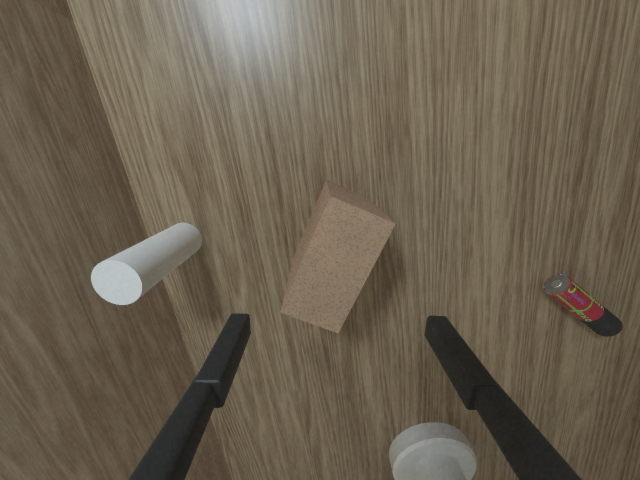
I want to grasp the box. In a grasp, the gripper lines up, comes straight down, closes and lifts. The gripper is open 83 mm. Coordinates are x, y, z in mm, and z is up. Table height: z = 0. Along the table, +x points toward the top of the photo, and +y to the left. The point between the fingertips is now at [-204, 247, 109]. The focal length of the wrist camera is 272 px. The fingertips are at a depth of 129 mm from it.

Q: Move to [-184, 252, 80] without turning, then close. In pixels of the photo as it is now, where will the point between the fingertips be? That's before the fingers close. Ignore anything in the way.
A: [325, 263]

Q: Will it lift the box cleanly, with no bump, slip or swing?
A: Yes

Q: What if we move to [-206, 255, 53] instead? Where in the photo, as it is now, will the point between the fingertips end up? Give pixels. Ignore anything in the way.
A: [320, 277]

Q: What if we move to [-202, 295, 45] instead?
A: [262, 267]

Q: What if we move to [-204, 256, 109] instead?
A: [318, 325]

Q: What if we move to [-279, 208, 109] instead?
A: [404, 440]

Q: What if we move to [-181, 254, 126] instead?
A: [322, 301]

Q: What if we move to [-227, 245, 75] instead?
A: [335, 324]

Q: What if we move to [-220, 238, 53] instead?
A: [345, 295]

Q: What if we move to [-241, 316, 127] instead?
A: [185, 420]
